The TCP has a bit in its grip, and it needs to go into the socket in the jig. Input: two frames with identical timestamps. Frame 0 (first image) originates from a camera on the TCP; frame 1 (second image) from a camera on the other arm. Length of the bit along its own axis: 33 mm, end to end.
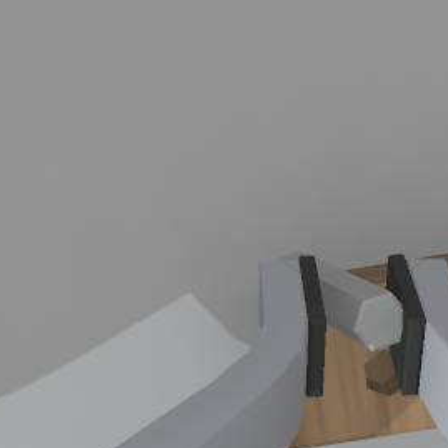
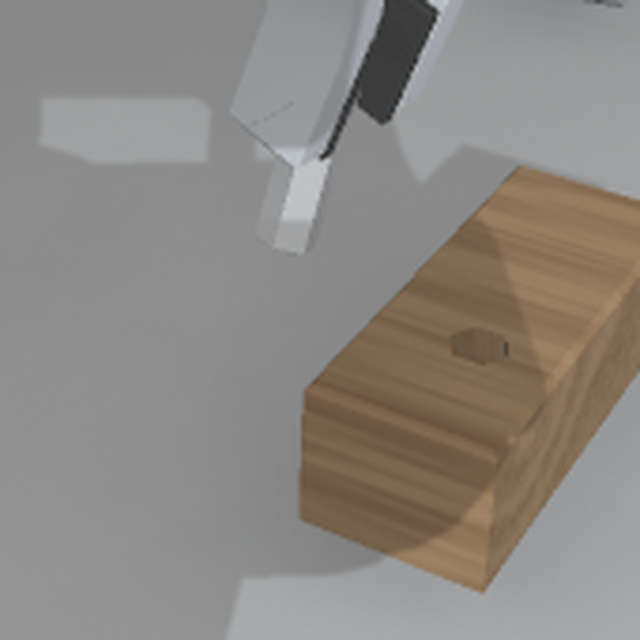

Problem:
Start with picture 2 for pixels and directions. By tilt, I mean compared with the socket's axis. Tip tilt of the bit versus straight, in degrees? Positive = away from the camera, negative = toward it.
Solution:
-13°
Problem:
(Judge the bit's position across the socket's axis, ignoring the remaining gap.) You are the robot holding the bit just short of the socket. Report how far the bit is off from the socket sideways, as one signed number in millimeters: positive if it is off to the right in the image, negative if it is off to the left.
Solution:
-26 mm
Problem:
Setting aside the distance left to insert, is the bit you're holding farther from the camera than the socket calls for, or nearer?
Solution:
Nearer
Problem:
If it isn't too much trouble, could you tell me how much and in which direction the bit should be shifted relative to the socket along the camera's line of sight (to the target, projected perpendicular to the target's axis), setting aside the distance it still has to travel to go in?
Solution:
3 mm away from the camera
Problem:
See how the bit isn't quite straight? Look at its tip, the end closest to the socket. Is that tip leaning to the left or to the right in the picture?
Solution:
Left
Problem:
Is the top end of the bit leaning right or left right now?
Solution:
Right
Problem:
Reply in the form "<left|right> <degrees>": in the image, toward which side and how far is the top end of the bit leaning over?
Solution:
right 12
